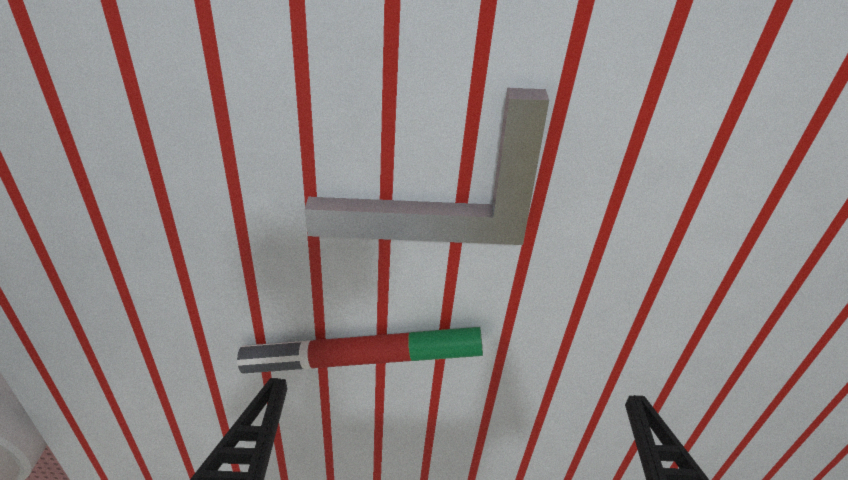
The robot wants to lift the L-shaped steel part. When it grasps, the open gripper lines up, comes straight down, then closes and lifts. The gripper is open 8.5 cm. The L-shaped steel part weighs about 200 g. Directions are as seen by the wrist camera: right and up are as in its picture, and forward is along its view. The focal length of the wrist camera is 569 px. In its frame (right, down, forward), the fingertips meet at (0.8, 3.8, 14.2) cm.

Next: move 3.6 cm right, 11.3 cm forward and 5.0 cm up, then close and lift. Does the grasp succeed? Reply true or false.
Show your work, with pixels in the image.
Open fingertips: (428, 208) and (618, 217)
Their height above the table: 1.3 cm
Way in: clear.
Between the pads: nothing. They close 0.3 cm short of it.
Answer: false

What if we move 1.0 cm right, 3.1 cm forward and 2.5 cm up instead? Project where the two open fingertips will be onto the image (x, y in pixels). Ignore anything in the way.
(344, 274) and (623, 288)

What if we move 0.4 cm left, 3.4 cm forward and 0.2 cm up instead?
(299, 348) and (572, 361)

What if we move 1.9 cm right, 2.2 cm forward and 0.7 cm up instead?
(369, 340) and (664, 354)

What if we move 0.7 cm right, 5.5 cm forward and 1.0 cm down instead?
(346, 371) and (590, 383)
